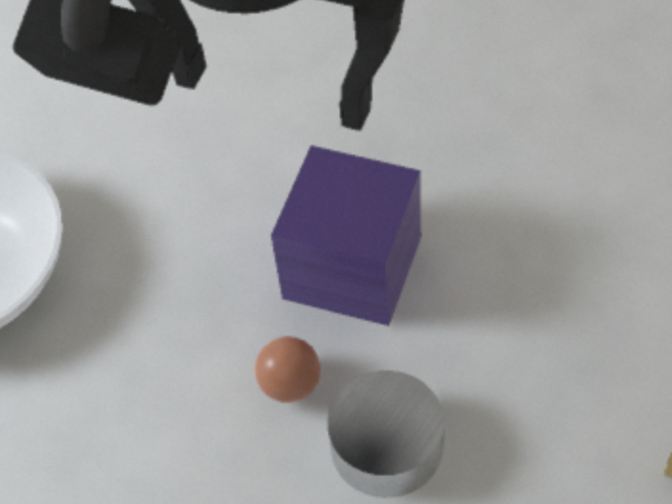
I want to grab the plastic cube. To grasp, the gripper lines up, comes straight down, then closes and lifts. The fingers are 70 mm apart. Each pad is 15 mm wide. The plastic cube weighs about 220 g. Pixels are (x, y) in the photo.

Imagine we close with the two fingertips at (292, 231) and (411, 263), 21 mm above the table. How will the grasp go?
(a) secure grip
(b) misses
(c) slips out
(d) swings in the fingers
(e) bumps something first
a
